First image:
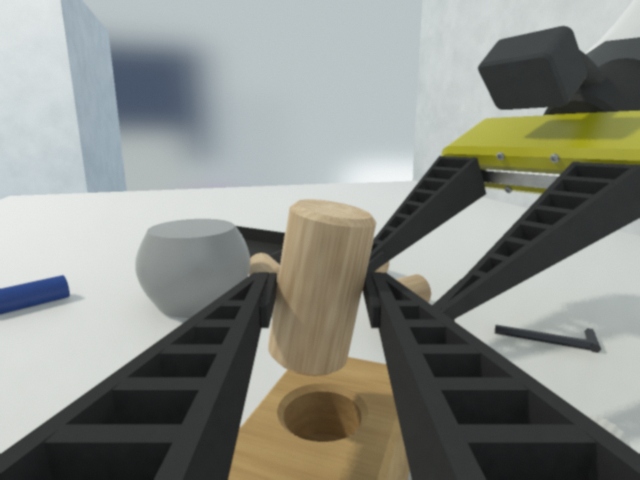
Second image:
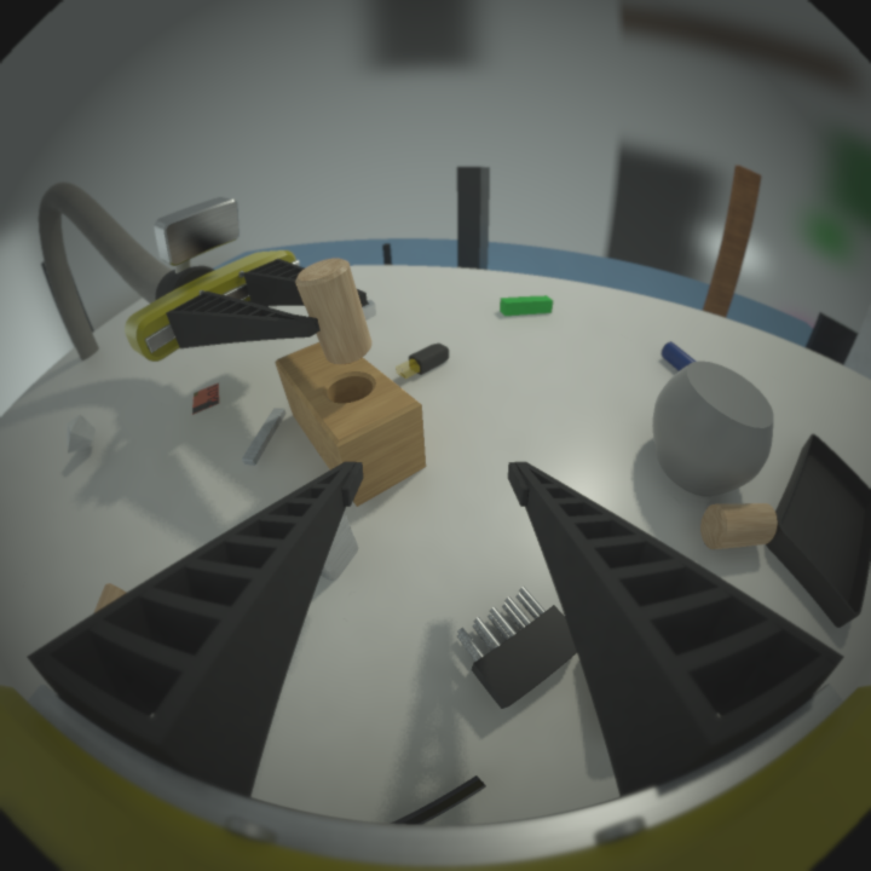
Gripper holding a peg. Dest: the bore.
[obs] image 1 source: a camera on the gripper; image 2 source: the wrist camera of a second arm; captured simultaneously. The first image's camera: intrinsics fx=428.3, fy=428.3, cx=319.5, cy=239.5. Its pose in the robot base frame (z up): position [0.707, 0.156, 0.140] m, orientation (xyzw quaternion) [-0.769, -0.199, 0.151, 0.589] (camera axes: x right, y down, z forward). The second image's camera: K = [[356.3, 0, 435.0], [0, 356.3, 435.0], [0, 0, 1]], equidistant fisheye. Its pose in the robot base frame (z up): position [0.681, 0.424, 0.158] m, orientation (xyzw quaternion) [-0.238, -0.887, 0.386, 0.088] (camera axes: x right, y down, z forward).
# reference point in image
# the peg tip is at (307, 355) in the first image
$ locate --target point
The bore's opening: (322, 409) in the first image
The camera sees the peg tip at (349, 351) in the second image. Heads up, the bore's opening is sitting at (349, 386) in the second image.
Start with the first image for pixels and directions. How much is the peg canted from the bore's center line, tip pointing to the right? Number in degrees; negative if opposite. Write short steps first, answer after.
Tip at (307, 355)
30 mm back along its center line: (323, 268)
If it were straight, that would be at (306, 266)
The difference has a component of 16.9 px to the right
At about 3.34 px/mm, that's 16.9 / 3.34 = 5.1 mm
Its rear end leans asin(5.1 / 30) = 10° that way, so its tip points to the left
So: -10
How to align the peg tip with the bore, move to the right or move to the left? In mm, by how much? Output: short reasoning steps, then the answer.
Tip at (307, 355), bore at (322, 409)
Gap along the axis ≈ 19.8 mm
Pushed straight in, it lands at (307, 409)
Its miss has a component of 15.2 px to the left
Scale that way ≈ 3.03 px/mm
Offset = 15.2 / 3.03 = 5.0 mm
So: right, 5.0 mm
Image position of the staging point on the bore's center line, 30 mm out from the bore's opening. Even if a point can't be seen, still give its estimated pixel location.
(322, 326)
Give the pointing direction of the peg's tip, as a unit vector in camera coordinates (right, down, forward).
[-0.17, 0.95, 0.27]
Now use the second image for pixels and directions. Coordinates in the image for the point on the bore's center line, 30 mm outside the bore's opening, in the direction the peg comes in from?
(339, 338)
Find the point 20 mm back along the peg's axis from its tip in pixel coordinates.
(338, 319)
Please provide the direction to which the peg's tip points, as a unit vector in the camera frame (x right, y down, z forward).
[0.13, 0.62, 0.77]
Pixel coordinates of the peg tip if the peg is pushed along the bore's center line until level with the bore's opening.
(355, 381)
